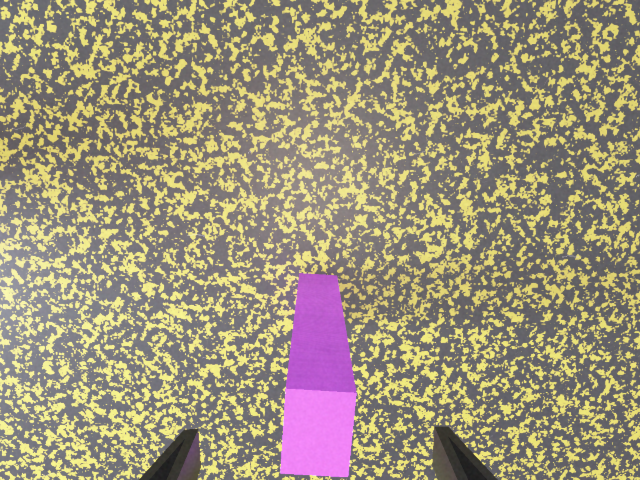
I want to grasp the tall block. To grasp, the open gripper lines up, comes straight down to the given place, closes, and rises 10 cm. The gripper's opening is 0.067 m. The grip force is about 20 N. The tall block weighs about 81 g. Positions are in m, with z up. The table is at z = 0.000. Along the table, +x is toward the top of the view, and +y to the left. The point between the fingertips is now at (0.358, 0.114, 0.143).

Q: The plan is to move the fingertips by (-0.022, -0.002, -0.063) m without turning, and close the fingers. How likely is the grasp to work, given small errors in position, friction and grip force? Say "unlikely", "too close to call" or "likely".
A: likely

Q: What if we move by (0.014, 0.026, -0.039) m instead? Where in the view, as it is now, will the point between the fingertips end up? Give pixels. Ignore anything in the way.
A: (245, 342)

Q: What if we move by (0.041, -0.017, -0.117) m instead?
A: (347, 229)

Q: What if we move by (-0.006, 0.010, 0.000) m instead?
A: (282, 466)
